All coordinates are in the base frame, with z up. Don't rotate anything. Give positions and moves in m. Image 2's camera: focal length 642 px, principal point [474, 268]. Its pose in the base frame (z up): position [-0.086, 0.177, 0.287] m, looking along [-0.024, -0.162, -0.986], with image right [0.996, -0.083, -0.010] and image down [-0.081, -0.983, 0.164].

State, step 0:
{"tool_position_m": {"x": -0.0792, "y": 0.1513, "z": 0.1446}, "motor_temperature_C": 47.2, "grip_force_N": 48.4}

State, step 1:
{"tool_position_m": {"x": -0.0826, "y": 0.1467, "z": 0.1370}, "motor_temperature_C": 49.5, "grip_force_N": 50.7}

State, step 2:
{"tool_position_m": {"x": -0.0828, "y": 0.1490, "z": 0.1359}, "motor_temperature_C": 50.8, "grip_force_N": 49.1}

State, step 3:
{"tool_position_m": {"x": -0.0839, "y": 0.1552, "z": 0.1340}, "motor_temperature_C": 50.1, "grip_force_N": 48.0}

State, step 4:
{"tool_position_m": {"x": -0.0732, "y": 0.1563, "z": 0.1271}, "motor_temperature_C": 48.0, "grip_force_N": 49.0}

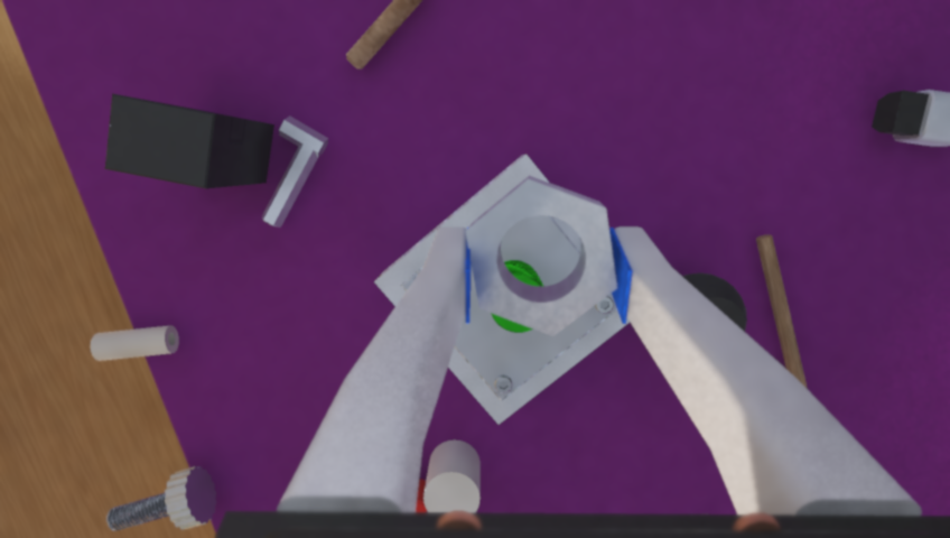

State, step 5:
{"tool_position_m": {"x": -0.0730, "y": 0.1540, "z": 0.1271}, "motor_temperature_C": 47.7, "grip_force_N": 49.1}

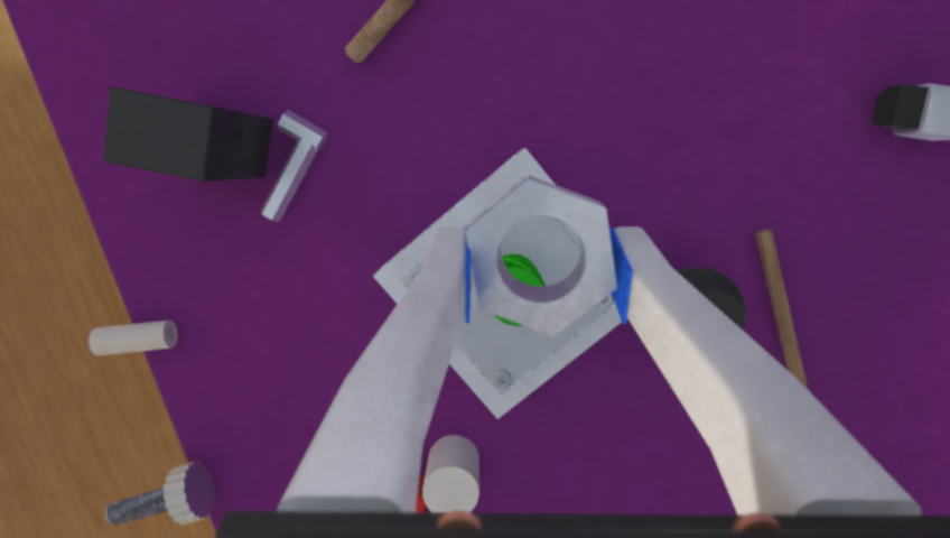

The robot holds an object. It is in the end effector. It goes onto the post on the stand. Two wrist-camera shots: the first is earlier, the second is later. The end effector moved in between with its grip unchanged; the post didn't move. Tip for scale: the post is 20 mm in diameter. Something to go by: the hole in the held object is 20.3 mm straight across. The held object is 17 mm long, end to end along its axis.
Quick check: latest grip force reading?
49.1 N
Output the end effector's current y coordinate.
0.1540 m
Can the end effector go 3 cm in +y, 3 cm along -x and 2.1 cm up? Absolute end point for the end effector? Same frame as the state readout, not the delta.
{"x": -0.1030, "y": 0.1840, "z": 0.1481}
